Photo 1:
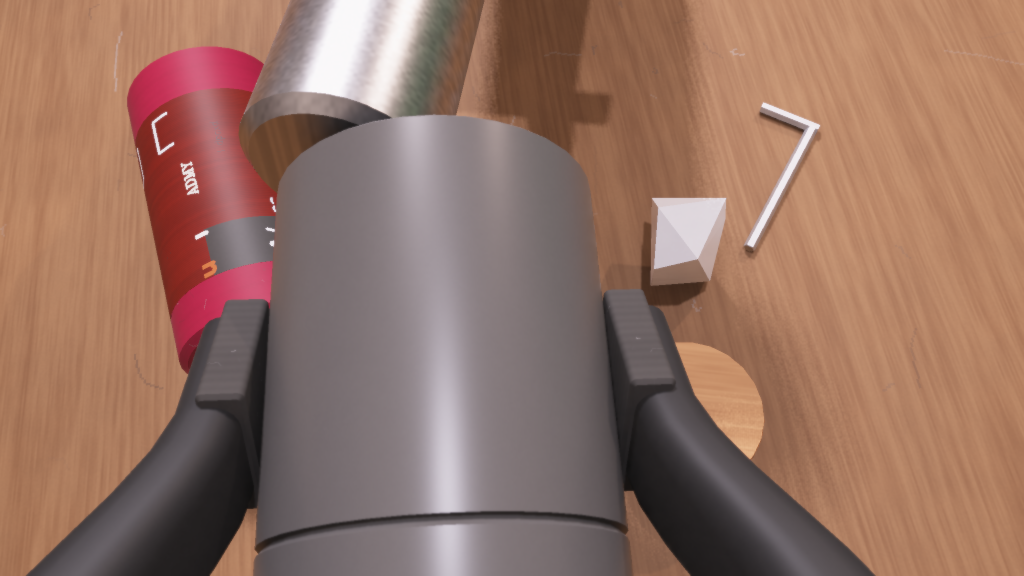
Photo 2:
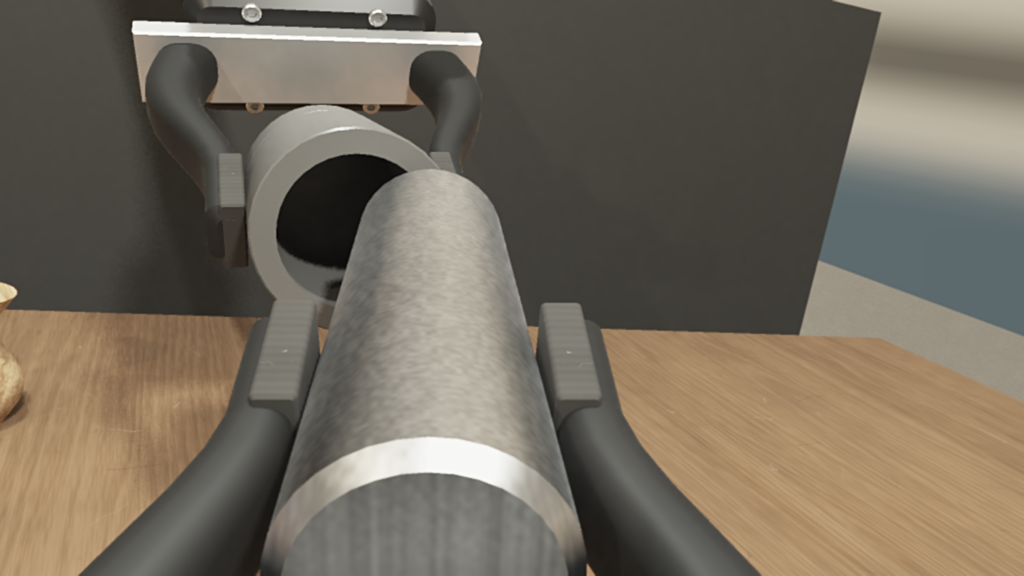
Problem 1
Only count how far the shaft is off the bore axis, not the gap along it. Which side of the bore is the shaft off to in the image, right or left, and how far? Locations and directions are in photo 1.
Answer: Left, 14 mm
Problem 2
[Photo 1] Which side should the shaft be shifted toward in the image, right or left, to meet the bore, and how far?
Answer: Right, 14 mm
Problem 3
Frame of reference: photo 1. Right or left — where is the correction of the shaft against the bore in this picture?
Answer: Right
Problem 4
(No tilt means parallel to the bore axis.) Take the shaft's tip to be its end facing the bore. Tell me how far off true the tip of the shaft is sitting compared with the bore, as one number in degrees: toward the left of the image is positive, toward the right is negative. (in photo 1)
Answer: 13°
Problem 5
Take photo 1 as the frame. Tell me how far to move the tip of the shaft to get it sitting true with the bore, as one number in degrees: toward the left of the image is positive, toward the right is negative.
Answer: -13°
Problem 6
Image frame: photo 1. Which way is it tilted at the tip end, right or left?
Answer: left
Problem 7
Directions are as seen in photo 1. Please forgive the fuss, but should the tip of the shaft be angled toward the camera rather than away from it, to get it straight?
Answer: No
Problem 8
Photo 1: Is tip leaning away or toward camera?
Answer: toward
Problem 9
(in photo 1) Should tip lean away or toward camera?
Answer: away
